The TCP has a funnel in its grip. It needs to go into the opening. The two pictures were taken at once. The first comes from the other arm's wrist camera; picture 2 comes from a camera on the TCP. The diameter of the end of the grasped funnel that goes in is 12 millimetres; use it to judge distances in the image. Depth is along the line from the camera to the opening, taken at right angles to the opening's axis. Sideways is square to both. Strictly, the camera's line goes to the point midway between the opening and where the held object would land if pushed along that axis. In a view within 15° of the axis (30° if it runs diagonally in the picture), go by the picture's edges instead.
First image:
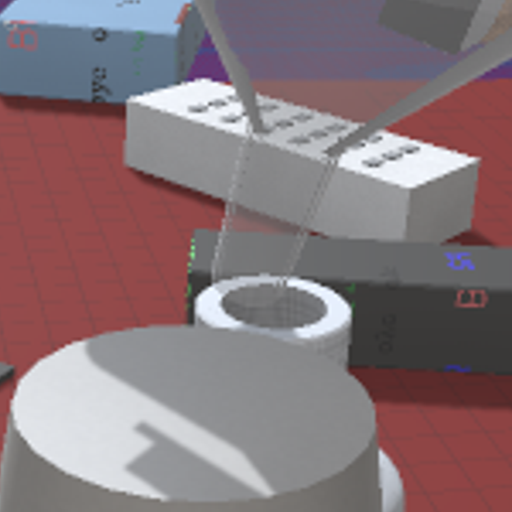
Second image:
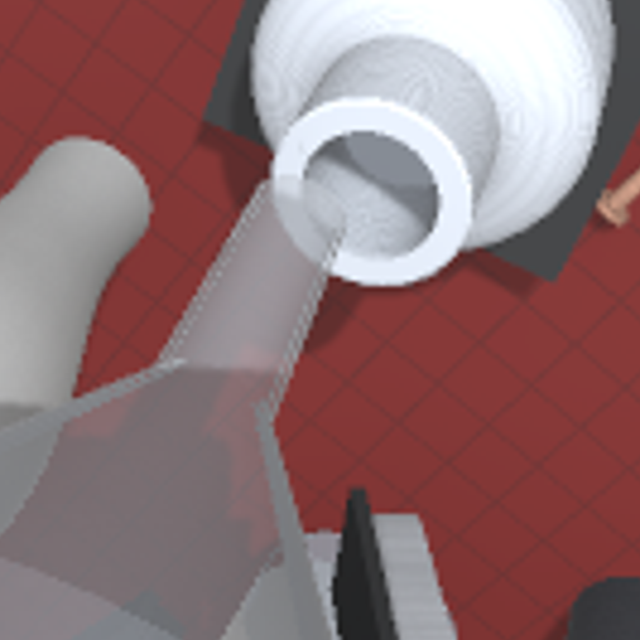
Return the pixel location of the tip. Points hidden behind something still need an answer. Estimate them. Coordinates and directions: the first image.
[247, 281]
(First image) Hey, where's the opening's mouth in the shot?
[274, 305]
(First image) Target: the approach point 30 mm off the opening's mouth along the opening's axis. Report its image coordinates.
[290, 87]
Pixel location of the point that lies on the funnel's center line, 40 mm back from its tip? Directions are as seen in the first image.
[334, 18]
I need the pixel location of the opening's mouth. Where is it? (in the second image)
[369, 196]
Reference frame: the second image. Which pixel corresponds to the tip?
[301, 210]
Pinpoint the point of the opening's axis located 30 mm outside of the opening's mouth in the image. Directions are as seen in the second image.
[293, 347]
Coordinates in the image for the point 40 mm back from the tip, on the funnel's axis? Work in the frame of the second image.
[144, 537]
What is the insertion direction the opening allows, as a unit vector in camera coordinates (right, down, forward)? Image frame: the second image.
[0.36, -0.61, 0.71]
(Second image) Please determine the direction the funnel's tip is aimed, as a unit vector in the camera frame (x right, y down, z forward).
[0.41, -0.81, 0.42]
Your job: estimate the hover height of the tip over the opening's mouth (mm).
5.2 mm
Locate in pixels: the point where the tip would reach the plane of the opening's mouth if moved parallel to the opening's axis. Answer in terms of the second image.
[314, 187]
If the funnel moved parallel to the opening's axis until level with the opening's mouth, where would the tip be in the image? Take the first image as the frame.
[244, 317]
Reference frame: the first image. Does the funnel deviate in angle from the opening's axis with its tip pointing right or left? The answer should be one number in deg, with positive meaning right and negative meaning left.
-11
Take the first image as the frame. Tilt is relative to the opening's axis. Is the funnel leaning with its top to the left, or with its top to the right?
Top to the right
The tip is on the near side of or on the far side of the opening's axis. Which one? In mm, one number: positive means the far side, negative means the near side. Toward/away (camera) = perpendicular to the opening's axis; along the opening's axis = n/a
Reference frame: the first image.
-4.4
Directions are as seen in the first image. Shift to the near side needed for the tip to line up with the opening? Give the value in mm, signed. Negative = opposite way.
-4.4
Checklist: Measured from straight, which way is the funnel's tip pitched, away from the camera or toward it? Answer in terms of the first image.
The tip is pitched 17° away from the camera.
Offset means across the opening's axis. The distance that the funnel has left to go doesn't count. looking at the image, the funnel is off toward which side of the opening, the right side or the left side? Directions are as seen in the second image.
the left side
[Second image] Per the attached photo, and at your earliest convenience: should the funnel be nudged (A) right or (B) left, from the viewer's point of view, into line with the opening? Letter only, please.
A
